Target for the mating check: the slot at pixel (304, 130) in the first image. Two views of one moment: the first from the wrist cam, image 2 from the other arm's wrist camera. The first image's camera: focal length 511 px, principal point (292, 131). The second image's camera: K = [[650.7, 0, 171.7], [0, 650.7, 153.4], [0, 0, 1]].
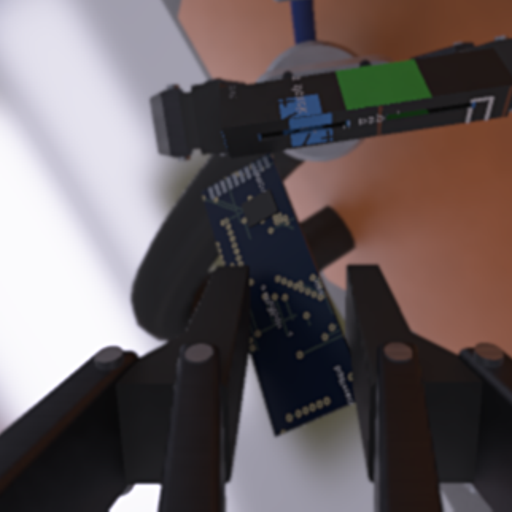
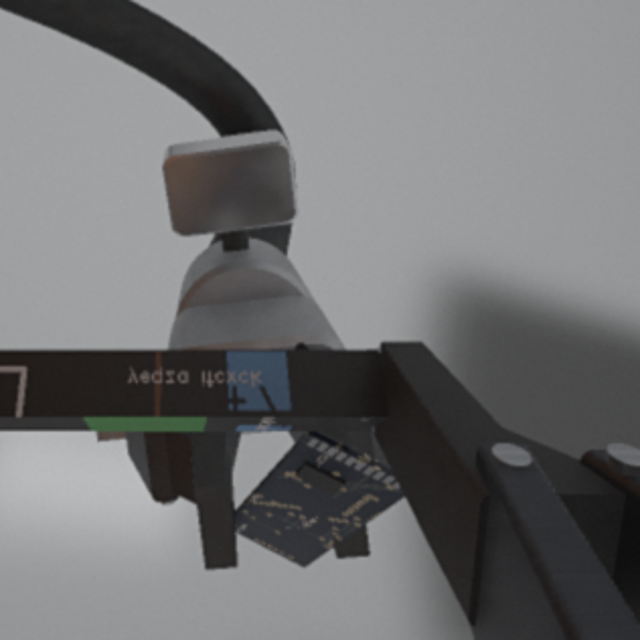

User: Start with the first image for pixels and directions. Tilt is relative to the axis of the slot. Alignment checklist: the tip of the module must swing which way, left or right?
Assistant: right
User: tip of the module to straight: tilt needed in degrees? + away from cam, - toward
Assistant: +13°
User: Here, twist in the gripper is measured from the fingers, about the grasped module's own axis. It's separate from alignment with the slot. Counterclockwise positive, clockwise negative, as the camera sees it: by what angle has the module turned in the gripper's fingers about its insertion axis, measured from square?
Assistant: 25°
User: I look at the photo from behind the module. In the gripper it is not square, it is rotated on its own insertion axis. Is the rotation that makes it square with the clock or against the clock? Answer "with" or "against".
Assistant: with
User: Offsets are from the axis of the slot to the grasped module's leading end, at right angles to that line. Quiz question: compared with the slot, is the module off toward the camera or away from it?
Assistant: Away from it
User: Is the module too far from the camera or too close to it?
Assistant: Too far from the camera, by 12 mm.
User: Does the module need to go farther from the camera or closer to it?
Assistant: Closer to the camera, by 12 mm.
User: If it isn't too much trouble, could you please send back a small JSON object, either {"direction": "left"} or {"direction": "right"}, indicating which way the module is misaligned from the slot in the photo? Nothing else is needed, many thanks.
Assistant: {"direction": "left"}
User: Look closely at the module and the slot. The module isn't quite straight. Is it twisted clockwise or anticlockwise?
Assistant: anticlockwise
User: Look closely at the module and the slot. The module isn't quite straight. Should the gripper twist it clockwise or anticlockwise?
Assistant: clockwise
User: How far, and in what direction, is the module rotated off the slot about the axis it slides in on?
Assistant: 23 degrees counterclockwise
